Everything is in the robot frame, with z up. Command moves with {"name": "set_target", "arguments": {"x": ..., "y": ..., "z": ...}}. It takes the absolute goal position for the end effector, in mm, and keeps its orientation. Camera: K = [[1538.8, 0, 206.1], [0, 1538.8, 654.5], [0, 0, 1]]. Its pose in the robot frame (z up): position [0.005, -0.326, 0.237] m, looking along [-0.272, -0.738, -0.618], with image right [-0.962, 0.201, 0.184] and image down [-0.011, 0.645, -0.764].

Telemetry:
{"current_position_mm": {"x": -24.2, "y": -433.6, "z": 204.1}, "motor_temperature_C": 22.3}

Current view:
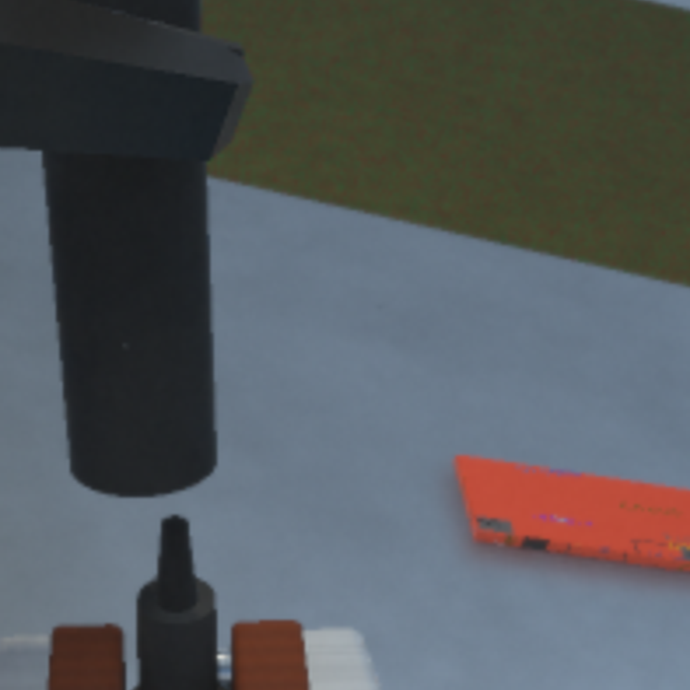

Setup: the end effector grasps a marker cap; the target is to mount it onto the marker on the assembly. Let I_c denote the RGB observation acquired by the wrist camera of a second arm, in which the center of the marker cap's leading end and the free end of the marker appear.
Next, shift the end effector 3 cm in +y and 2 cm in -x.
{"name": "set_target", "arguments": {"x": -44.2, "y": -403.6, "z": 204.1}}
